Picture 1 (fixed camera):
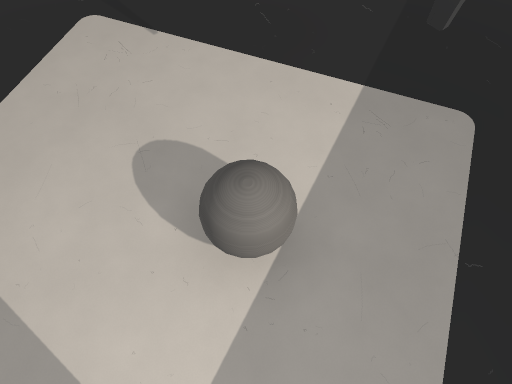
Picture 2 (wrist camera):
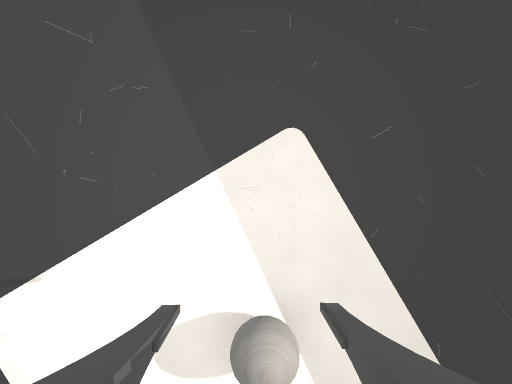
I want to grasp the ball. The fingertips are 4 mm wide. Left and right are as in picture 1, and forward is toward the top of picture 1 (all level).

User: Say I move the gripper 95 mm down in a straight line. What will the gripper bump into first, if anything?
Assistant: Nothing
